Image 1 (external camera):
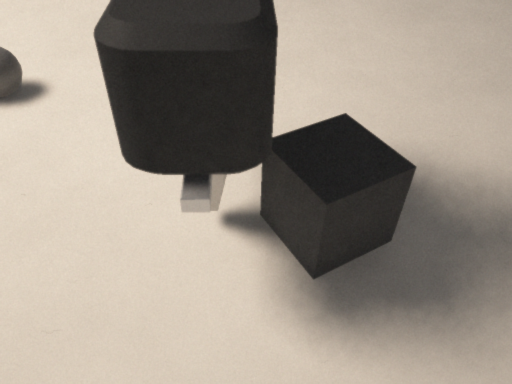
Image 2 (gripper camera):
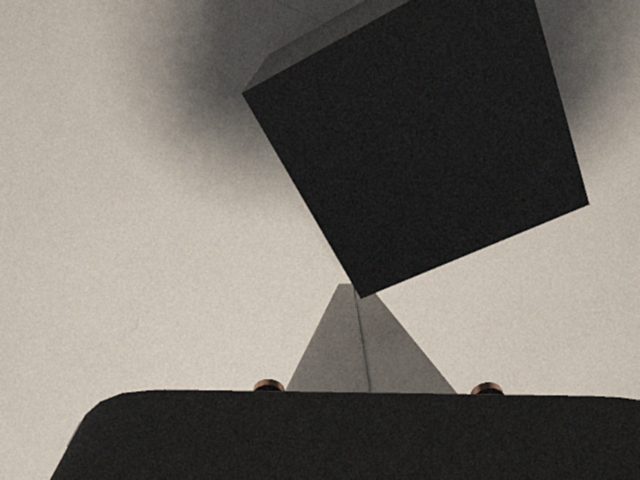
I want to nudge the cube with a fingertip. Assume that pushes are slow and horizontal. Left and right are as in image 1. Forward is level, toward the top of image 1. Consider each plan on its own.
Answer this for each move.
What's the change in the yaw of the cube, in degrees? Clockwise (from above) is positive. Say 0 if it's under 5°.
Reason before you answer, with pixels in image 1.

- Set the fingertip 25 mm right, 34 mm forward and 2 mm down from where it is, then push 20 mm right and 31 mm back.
Center of mass: [330, 193]
Path: [266, 161] to [311, 205]
The line of the push goes through the center of mass.
That leaves almost no lever to turn it.
Answer: 0

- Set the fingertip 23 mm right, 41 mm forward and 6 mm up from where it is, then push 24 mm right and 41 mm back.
Center of mass: [330, 193]
Path: [263, 140] to [319, 196]
The line of the push goes through the center of mass.
That leaves almost no lever to turn it.
Answer: 0

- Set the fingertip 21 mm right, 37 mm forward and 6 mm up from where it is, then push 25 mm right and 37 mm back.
Center of mass: [330, 193]
Path: [259, 145] to [318, 197]
The line of the push goes through the center of mass.
That leaves almost no lever to turn it.
Answer: 0
